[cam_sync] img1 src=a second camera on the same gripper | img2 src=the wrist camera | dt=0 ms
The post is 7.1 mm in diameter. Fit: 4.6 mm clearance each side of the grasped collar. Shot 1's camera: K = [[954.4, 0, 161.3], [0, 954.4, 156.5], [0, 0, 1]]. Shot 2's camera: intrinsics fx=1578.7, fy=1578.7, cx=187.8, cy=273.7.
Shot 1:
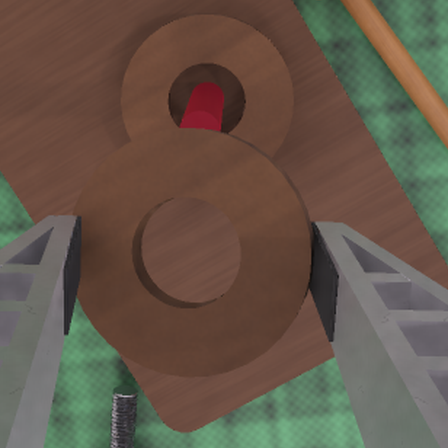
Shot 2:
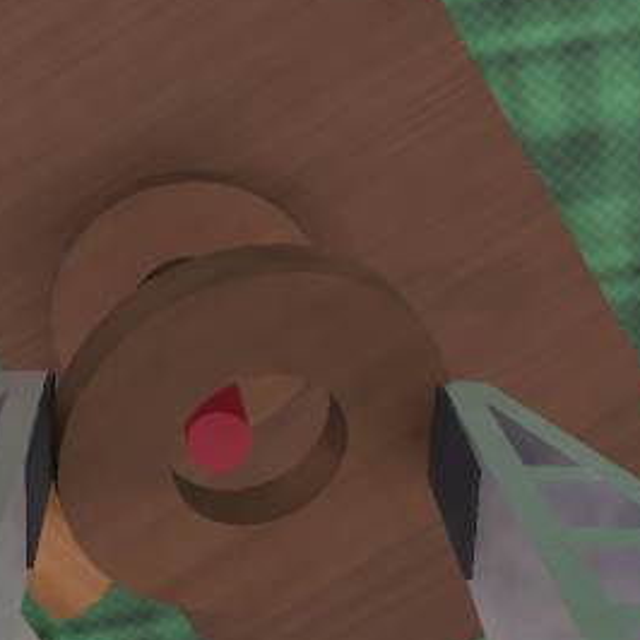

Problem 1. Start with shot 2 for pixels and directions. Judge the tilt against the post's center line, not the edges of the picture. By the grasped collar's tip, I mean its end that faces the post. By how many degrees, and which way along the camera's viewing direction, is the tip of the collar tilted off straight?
12° toward the camera

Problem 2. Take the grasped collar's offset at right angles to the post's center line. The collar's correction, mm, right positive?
-3.0 mm

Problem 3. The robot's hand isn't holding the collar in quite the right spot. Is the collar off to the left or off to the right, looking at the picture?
It's off to the right.

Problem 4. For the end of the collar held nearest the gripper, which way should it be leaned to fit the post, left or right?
left

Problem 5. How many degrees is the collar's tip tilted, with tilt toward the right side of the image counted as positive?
-7°

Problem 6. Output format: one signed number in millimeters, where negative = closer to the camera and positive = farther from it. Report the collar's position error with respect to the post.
-13.8
